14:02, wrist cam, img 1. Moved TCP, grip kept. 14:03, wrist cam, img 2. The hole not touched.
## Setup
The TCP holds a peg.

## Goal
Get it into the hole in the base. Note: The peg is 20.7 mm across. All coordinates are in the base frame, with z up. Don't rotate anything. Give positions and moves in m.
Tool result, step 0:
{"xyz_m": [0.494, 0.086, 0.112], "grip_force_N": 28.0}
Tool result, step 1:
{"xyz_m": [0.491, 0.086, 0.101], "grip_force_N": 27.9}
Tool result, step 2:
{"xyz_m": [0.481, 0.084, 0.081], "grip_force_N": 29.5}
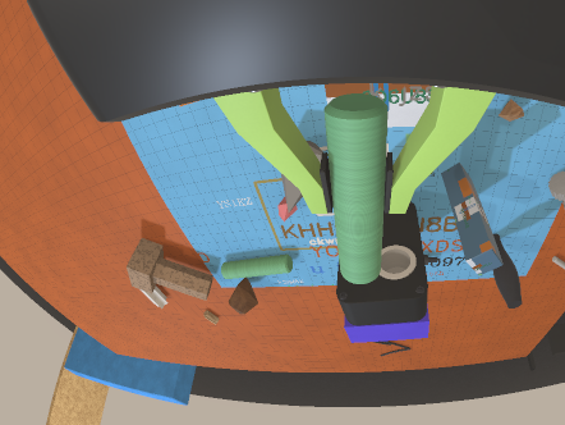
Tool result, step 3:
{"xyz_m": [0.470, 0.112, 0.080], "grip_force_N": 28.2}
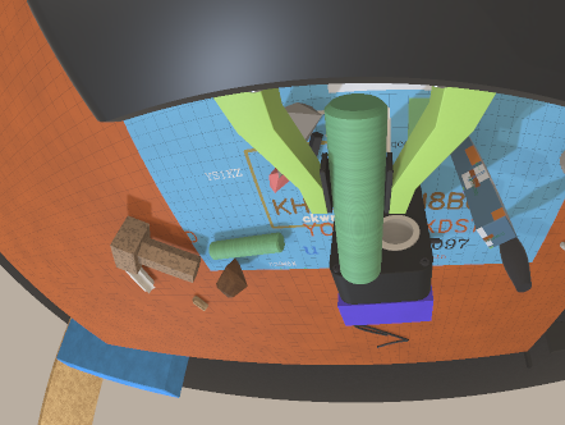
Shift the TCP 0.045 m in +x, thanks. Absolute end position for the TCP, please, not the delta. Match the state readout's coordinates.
[0.515, 0.112, 0.080]
